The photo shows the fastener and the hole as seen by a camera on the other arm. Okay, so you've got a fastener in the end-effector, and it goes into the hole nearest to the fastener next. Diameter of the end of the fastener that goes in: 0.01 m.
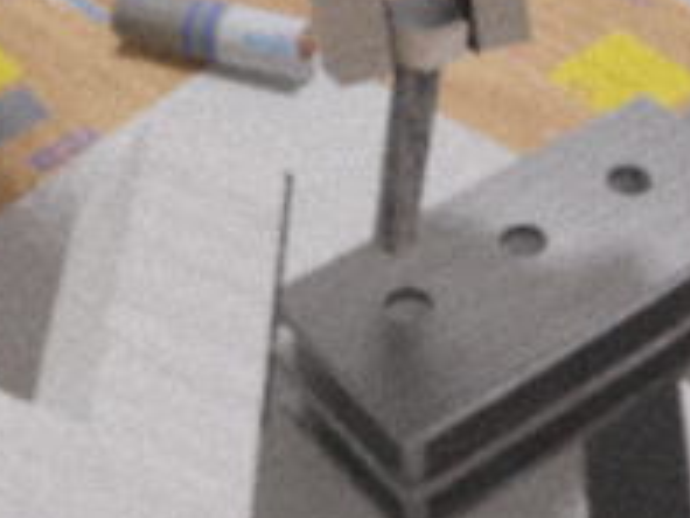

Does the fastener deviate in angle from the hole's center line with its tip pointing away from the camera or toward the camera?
Toward
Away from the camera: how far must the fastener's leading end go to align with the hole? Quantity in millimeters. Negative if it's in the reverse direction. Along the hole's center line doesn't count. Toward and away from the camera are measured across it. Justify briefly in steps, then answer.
Tip at [393, 243], hole at [408, 305]
Gap along the axis ≈ 13.5 mm
Pushed straight in, it lands at [395, 285]
Its miss has a component of 20.2 px away from the camera
Scale that way ≈ 3.24 px/mm
Offset = 20.2 / 3.24 = 6.2 mm
=> -6.2
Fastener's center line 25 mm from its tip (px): [405, 153]
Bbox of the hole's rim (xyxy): [383, 287, 433, 324]
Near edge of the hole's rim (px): [409, 324]
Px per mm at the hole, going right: 4.5
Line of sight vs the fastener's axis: 49 deg
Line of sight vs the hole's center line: 43 deg
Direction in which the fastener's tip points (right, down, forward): [-0.13, 0.73, 0.67]
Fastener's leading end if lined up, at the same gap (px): [406, 262]
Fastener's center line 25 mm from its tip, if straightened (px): [389, 157]
